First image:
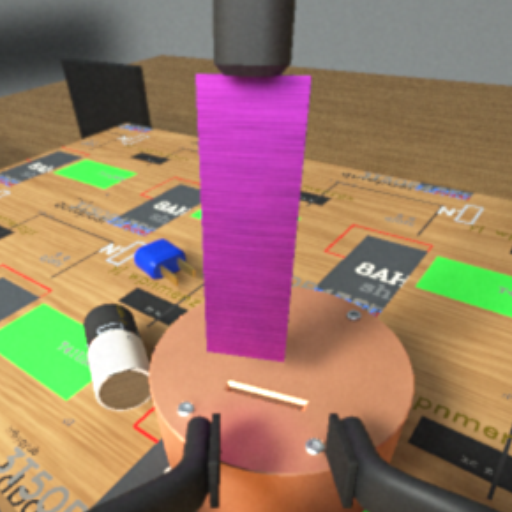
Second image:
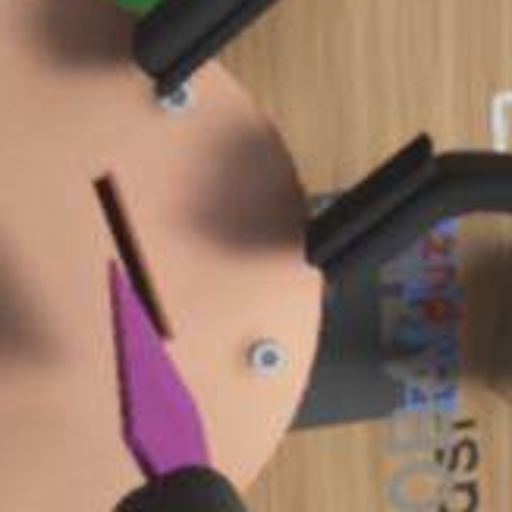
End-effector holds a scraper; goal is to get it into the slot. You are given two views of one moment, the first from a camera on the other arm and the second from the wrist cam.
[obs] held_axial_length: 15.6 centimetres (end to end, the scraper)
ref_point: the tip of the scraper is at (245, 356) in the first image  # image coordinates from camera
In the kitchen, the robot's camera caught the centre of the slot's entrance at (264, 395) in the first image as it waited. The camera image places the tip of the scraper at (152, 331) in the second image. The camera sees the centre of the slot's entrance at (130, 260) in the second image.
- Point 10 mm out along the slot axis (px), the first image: (265, 374)
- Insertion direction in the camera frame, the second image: [-0.13, -0.35, 0.93]
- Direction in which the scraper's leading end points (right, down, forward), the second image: [0.00, -0.41, 0.91]
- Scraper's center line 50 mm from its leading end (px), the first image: (249, 189)
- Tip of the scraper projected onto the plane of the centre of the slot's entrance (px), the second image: (136, 310)
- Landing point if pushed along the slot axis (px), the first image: (246, 386)
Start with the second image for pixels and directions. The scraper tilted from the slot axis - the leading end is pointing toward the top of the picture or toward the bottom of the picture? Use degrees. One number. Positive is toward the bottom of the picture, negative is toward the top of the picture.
-3
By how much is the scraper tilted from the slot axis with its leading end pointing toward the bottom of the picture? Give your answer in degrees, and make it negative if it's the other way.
-3
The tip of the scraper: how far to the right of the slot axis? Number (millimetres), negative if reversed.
0.9
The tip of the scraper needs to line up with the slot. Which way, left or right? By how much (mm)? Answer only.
Left, 0.9 mm
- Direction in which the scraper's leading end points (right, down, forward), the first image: [0.00, 0.81, 0.58]
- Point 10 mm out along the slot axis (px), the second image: (142, 274)
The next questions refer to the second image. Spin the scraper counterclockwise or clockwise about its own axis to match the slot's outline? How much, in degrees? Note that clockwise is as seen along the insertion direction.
Clockwise, 9°
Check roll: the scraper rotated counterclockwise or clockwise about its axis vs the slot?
Counterclockwise
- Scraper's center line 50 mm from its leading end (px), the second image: (172, 454)
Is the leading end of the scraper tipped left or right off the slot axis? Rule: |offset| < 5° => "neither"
Right
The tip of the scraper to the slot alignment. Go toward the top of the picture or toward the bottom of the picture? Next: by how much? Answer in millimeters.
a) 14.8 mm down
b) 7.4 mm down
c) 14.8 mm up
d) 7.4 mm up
d
